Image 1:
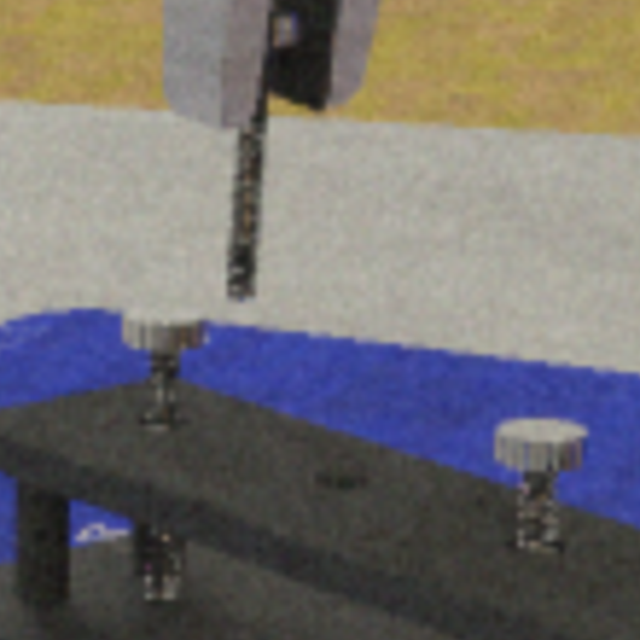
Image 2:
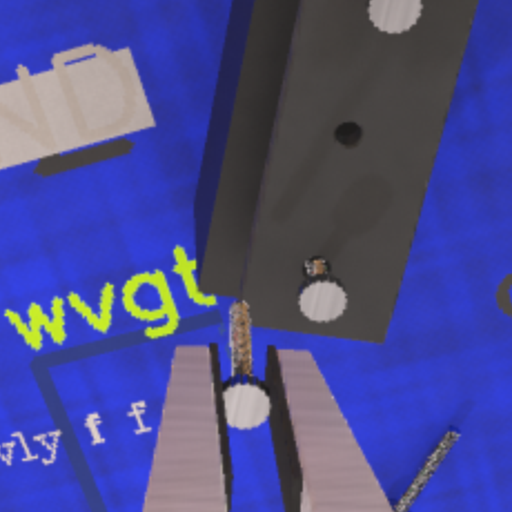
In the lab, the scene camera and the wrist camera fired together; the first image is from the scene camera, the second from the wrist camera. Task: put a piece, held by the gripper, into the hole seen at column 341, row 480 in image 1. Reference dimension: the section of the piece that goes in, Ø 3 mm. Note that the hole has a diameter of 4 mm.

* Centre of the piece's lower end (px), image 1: [239, 297]
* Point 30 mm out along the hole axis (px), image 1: [351, 127]
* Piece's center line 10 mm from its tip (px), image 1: [247, 188]
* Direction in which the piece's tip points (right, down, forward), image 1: [-0.06, 0.94, 0.34]
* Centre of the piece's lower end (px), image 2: [239, 308]
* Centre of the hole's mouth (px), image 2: [348, 134]
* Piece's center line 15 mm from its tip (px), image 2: [241, 362]
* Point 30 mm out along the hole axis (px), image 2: [377, 233]
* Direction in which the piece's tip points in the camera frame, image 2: [0.05, -0.40, 0.92]
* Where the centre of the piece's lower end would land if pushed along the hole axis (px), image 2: [236, 279]
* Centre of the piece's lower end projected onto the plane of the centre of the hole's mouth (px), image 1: [238, 390]
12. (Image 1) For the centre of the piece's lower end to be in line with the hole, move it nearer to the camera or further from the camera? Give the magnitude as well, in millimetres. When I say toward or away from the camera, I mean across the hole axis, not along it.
28.2 mm nearer
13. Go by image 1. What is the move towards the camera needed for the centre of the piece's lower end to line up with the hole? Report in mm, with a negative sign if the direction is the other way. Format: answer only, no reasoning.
+28.2
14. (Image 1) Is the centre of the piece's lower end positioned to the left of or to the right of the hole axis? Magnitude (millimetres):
9.2 mm left
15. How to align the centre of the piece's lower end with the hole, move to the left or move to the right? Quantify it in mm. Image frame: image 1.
9.2 mm right
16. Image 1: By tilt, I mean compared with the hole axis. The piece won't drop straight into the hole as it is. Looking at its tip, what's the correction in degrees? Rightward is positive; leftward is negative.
+3°
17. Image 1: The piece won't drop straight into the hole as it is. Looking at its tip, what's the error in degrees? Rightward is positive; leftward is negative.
-3°
